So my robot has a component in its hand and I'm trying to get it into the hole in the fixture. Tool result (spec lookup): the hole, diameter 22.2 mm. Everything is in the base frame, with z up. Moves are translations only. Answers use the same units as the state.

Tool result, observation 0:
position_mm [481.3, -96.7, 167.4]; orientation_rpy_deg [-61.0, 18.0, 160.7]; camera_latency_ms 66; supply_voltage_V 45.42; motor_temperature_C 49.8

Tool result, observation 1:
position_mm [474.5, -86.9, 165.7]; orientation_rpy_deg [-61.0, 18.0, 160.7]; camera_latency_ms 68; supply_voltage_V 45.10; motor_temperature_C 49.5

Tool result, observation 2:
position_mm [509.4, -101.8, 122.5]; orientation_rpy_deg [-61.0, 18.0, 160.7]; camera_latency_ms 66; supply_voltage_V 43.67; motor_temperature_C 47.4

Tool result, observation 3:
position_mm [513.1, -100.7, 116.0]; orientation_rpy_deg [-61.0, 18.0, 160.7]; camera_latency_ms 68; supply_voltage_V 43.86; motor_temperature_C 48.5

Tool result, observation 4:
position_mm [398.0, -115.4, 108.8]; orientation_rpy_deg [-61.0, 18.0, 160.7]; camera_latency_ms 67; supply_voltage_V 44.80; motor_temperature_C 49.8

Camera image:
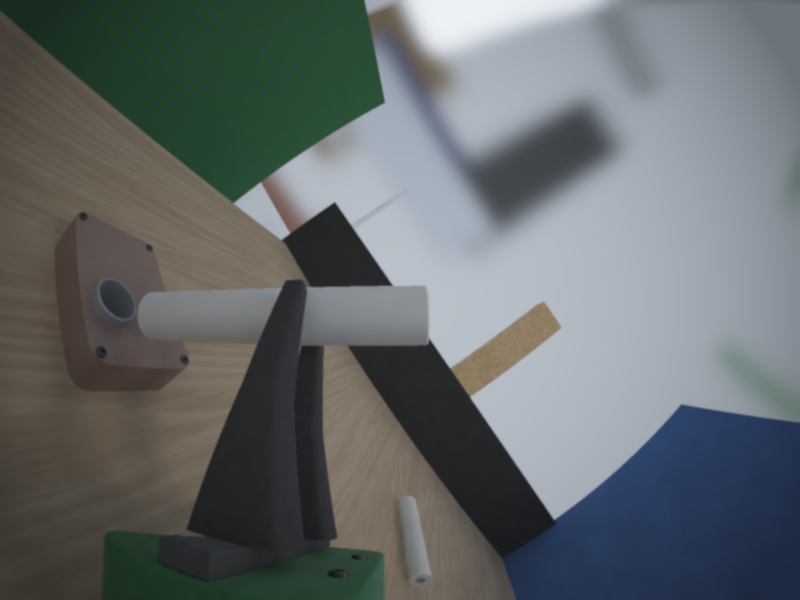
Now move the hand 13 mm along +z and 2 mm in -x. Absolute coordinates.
[396.0, -115.4, 121.8]

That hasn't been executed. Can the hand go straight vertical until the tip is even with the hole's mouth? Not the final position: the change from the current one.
[0.0, 0.0, -10.2]
